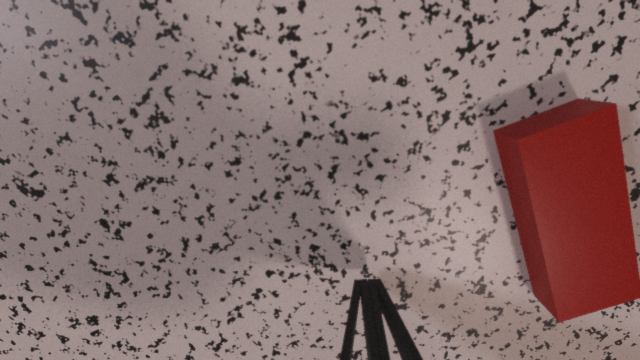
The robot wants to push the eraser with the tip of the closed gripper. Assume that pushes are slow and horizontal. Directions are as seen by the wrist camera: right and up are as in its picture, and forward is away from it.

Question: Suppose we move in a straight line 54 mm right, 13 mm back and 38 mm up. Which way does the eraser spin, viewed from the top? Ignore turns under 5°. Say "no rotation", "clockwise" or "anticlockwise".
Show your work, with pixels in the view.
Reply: The push goes from (367, 284) to (603, 140).
In the view, it goes mostly right.
The center of mass is at (568, 214).
The push's line passes above the center of mass.
Pushing right, above the center of mass, turns it clockwise.
Answer: clockwise
